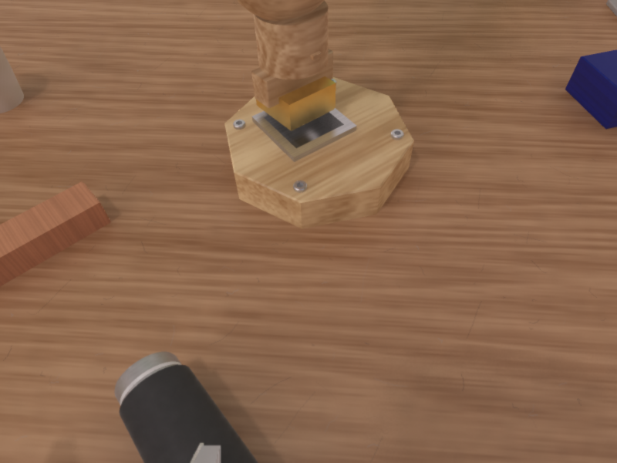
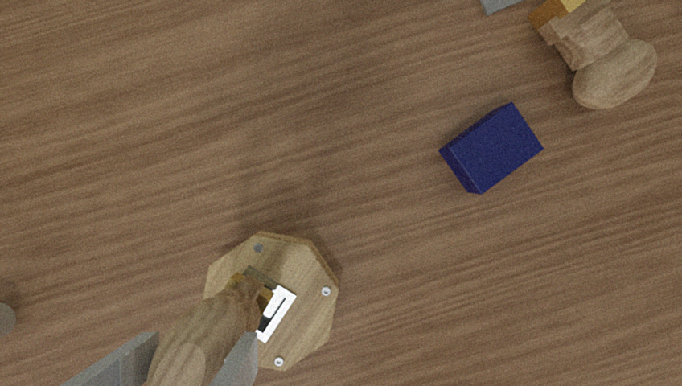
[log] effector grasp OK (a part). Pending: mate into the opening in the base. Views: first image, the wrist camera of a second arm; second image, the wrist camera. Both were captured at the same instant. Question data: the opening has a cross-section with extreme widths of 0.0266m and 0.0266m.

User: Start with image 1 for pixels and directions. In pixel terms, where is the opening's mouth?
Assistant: (303, 120)
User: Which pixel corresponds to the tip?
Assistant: (295, 108)
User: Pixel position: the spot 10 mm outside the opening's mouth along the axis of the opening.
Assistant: (302, 102)
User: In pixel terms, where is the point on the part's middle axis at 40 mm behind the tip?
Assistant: (291, 22)
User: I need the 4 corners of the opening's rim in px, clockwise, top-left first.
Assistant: (263, 117), (310, 96), (344, 124), (296, 148)
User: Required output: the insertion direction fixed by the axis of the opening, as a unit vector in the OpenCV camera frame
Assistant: [0.02, 0.62, 0.79]
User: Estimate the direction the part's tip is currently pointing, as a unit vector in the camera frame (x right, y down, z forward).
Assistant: [0.02, 0.67, 0.75]
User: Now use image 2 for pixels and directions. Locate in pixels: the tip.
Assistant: (246, 300)
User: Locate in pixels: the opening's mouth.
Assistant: (256, 304)
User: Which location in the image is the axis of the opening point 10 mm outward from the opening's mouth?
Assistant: (252, 312)
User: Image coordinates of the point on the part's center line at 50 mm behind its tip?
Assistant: (211, 340)
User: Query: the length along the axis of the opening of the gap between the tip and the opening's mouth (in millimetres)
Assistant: 3 mm
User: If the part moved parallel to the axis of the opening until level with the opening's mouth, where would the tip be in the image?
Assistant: (247, 298)
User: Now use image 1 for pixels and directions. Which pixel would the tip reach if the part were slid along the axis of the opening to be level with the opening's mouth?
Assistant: (296, 113)
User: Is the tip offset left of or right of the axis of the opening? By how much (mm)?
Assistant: left, 3 mm
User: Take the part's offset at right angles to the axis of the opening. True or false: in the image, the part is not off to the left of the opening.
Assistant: False
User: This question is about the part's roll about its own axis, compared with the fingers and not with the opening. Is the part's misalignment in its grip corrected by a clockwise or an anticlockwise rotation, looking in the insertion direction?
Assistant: Anticlockwise
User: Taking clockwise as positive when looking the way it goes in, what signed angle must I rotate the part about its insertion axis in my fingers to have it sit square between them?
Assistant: -30°
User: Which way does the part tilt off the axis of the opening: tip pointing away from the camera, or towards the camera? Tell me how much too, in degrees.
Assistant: towards, 4 degrees
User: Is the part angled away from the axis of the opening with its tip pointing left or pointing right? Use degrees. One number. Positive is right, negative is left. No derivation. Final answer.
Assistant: 0
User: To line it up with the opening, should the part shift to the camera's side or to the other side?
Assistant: the camera's side
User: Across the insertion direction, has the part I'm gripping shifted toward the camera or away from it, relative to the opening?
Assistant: It has shifted away from the camera.
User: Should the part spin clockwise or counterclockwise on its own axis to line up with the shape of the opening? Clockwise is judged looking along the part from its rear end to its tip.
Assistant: clockwise
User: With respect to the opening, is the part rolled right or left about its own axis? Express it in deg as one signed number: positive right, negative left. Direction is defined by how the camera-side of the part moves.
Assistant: +4
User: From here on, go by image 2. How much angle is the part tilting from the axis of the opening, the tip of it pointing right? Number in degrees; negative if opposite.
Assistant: +1
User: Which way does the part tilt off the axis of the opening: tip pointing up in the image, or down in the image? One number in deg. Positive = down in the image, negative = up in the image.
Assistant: +3
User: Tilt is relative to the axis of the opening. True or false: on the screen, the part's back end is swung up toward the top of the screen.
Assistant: True
